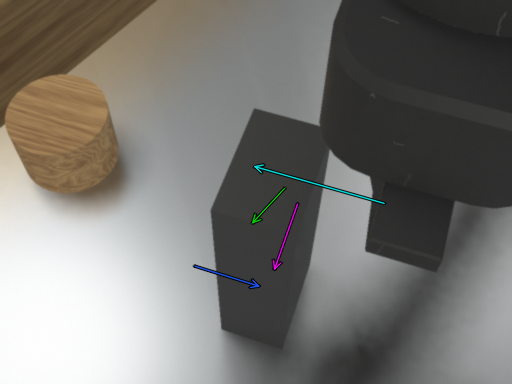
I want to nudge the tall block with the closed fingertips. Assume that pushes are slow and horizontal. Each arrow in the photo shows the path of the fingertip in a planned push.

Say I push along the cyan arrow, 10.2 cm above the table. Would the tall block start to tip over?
Yes.
